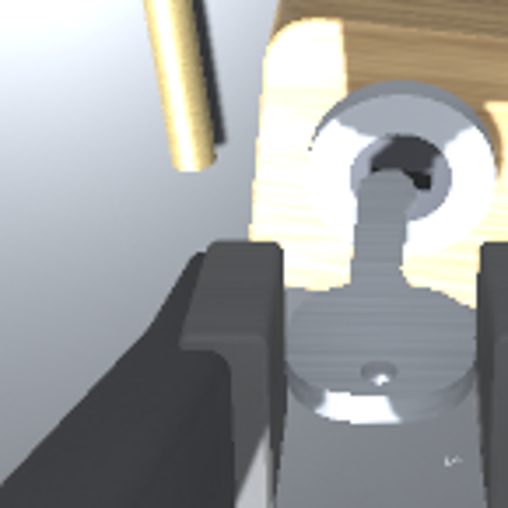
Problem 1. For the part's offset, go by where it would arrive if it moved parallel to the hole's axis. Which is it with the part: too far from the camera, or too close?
Too close to the camera, 0.9 mm.
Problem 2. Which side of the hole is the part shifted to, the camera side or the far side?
The camera side, 0.9 mm.
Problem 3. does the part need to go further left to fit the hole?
no
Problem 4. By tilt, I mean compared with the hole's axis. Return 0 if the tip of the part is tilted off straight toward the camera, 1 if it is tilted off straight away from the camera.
1
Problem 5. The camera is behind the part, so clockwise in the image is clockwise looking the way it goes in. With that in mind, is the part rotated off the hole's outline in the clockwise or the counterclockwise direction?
It's rotated off in the counterclockwise direction.
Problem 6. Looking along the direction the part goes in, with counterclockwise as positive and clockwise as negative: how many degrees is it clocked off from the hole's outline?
7°
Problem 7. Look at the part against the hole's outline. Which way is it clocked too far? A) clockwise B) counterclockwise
B
